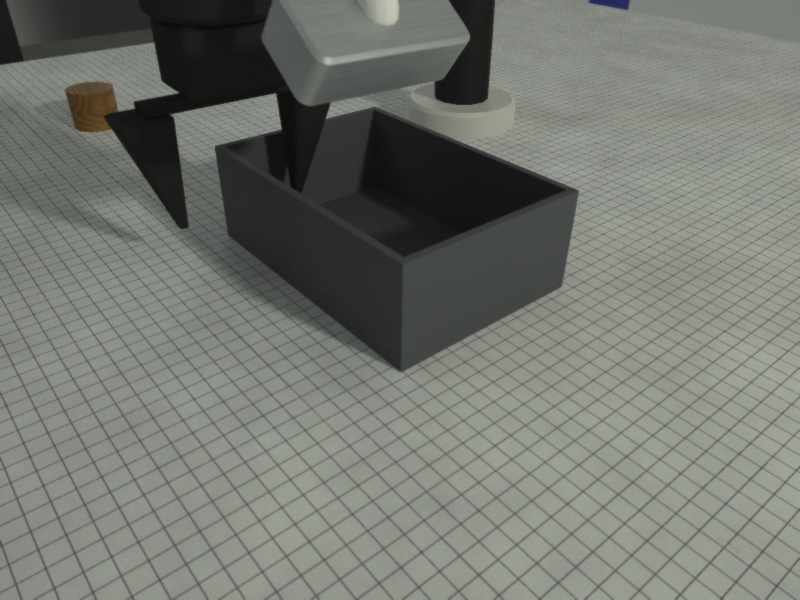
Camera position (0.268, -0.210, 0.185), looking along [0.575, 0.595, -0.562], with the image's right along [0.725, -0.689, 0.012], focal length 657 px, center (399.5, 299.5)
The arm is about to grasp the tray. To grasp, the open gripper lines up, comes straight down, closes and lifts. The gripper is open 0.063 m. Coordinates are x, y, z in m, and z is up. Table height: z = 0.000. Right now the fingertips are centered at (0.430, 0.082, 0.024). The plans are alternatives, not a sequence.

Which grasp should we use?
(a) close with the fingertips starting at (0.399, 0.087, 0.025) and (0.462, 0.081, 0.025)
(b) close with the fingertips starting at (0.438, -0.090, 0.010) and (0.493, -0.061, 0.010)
(a)

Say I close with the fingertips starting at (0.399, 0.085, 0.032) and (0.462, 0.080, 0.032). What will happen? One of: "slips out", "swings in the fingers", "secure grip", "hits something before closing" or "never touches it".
secure grip

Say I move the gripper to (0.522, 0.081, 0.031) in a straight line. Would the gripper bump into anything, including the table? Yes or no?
Yes

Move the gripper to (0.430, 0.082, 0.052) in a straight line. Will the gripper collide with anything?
No

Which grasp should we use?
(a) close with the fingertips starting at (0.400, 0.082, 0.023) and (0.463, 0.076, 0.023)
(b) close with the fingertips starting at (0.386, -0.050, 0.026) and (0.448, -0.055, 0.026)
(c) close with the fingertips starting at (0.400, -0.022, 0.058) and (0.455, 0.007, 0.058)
(a)

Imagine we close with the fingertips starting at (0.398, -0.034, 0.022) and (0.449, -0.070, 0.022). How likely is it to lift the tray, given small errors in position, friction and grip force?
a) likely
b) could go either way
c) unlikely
c

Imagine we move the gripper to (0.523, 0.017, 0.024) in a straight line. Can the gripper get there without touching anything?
No.

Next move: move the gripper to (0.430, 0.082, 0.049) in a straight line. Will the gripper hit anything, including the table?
No.

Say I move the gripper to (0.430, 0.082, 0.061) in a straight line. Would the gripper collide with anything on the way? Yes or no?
No
